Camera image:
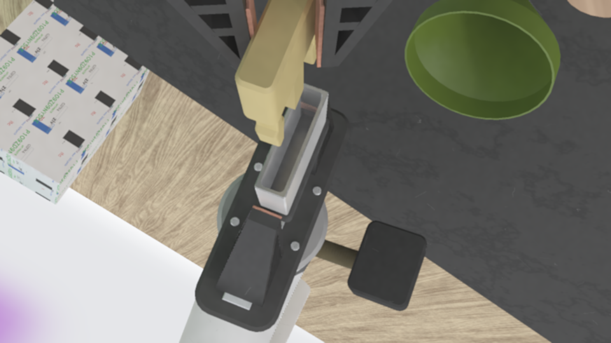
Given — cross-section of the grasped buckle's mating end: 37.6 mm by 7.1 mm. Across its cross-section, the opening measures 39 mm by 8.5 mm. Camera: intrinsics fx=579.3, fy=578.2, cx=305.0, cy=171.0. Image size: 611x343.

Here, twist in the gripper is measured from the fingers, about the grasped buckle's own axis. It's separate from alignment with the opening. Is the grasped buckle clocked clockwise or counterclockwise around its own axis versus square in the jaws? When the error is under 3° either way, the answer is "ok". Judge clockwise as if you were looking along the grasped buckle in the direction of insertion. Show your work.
Across its leading end, its midline runs from (278, 92) to (299, 100)
Square in the fingers, that would run from (277, 96) to (299, 95)
So it's rolled about 24° clockwise
Answer: clockwise

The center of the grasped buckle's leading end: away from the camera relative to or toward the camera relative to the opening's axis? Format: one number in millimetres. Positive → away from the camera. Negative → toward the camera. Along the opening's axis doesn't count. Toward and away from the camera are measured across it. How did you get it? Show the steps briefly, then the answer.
Leading end at (288, 96), opening at (292, 138)
Gap along the axis ≈ 18.1 mm
Pushed straight in, it lands at (290, 116)
Its miss has a component of 21.3 px away from the camera
Scale that way ≈ 2.71 px/mm
Offset = 21.3 / 2.71 = 7.9 mm
Answer: 7.9

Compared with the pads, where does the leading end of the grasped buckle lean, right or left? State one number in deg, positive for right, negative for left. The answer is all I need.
0

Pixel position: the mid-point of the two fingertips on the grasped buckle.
(287, 49)

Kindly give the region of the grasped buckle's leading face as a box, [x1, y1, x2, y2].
[258, 48, 317, 147]

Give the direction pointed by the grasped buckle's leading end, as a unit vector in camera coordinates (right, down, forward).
[0.00, 0.28, 0.96]
